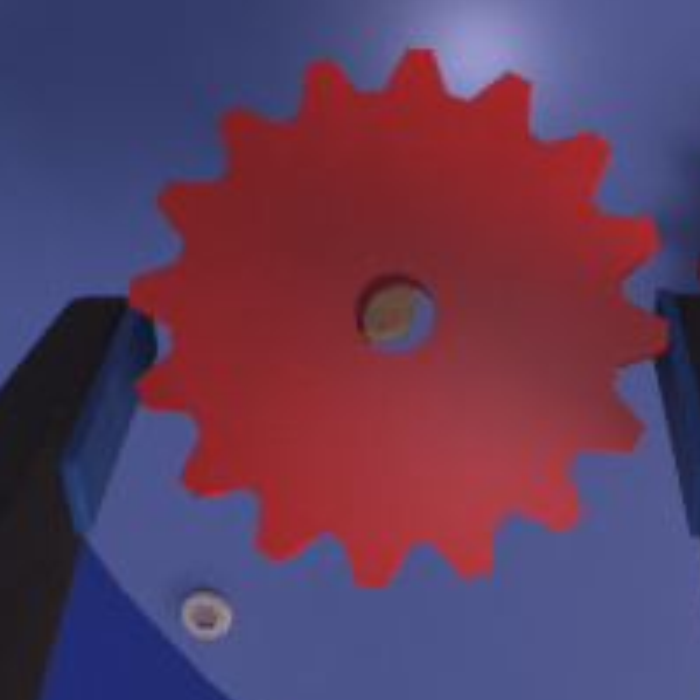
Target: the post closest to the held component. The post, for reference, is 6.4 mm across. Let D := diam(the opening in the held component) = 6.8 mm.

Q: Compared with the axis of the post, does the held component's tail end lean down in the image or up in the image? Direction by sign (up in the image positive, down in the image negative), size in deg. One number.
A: 17

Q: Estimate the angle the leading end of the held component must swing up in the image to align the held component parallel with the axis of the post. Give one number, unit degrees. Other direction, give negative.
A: 17
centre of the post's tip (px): [381, 311]
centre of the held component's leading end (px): [400, 322]
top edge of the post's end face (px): [380, 291]
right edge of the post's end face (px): [402, 311]
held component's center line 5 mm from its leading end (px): [396, 316]

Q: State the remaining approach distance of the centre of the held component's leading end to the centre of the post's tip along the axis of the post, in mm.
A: Unclear from nearly end-on: about 1 to 14 mm. A look from the side would help.
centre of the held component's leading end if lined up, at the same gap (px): [375, 326]
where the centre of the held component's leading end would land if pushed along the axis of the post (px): [405, 307]
